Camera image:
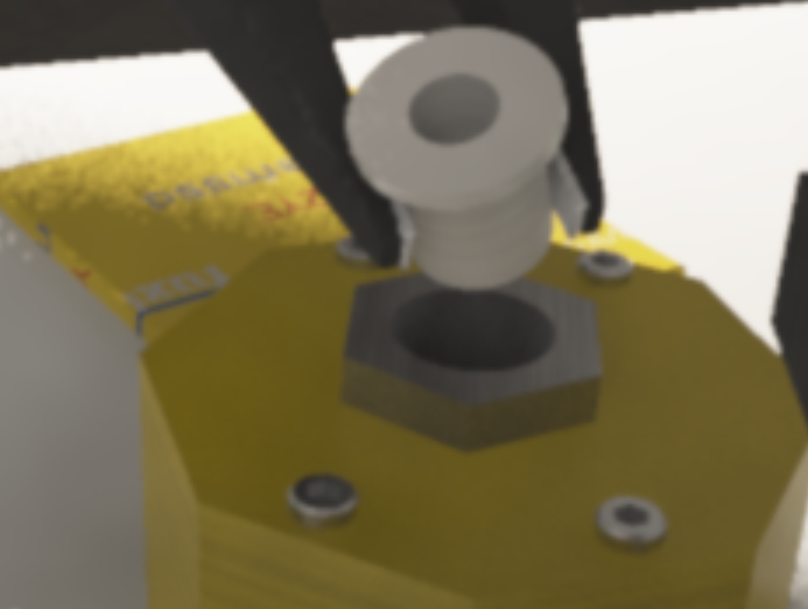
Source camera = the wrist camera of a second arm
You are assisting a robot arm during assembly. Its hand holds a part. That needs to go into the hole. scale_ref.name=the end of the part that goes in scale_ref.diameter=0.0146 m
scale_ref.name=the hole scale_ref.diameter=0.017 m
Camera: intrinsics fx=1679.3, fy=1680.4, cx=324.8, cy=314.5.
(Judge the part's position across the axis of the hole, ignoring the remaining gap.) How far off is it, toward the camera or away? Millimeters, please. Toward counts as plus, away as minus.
+1.5 mm

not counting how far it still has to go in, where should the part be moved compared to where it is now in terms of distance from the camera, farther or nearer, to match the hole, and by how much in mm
farther, 1.5 mm

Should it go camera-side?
No.

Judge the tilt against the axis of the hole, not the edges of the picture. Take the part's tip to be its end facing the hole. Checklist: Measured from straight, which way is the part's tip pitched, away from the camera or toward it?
The tip is pitched 26.9° away from the camera.

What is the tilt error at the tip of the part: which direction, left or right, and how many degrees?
Right, 10.4°

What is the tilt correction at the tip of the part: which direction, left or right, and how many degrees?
Left, 10.4°
